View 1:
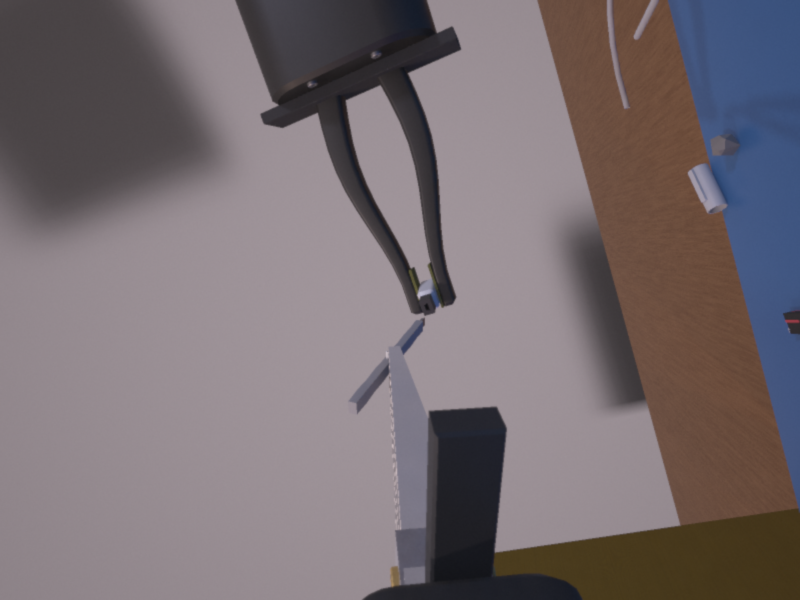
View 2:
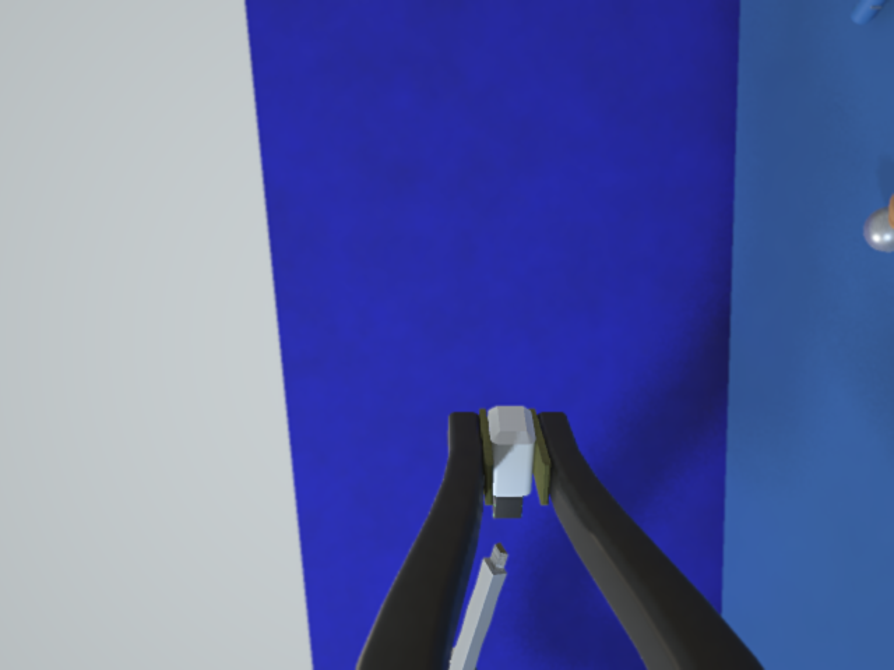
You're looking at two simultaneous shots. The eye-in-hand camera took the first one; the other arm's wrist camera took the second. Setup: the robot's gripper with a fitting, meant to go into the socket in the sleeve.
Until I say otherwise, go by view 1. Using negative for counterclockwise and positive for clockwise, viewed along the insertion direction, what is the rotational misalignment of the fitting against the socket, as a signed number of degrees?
+21°
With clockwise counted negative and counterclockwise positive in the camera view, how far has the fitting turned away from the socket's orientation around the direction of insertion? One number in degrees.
-21°
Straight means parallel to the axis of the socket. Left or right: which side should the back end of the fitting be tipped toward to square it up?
Right
